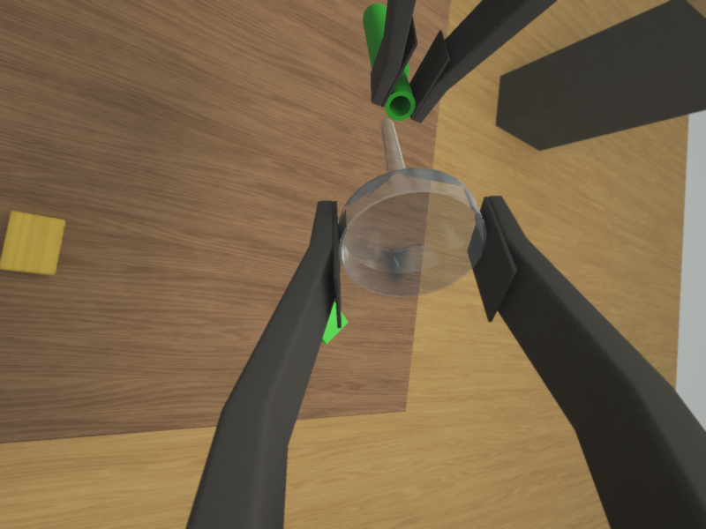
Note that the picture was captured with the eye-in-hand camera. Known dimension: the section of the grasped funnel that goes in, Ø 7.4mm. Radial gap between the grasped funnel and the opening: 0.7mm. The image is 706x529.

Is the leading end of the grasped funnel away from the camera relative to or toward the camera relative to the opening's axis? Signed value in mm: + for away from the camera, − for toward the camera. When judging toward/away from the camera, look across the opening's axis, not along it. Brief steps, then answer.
Tip at [386, 125], opening at [400, 106]
Gap along the axis ≈ 1.7 mm
Pushed straight in, it lands at [386, 123]
Its miss has a component of 12.3 px away from the camera
Scale that way ≈ 2.24 px/mm
Offset = 12.3 / 2.24 = 5.5 mm
So: 5.5
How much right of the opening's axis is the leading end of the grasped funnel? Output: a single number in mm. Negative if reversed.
-7.3
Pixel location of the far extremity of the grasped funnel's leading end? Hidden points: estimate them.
[388, 131]
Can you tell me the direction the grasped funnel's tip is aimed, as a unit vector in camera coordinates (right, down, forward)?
[-0.05, -0.72, 0.70]
